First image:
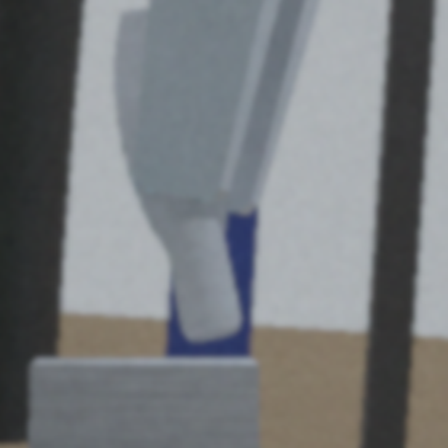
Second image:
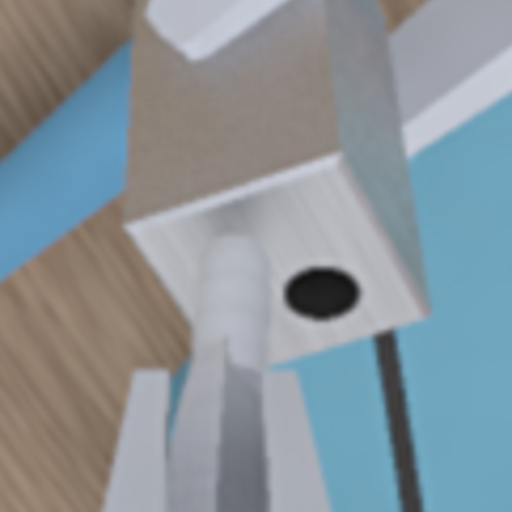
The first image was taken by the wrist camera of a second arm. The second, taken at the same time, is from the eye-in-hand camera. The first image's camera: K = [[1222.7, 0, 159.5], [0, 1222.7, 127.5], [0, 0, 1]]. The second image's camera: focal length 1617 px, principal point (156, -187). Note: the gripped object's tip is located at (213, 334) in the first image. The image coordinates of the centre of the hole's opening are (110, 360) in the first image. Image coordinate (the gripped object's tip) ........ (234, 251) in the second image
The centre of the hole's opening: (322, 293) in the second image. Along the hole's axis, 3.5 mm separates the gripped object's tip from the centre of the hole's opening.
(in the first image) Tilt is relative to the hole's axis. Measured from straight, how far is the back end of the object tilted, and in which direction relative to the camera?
9°, away from the camera

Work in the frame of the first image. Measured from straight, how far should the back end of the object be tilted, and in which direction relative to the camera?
9°, toward the camera

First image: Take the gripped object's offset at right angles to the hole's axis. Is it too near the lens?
No

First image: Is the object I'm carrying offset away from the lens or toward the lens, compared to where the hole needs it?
It's offset away from the lens.

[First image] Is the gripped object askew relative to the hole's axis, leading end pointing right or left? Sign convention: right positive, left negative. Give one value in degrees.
11

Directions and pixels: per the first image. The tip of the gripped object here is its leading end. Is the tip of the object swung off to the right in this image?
Yes.
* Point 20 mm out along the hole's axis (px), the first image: (112, 203)
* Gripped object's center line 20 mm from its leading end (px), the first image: (183, 191)
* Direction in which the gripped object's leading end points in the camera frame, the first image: [0.19, 0.92, -0.35]
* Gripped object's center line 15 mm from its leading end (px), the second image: (228, 385)
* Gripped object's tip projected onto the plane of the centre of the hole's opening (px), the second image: (234, 227)
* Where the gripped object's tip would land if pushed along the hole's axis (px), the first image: (214, 361)
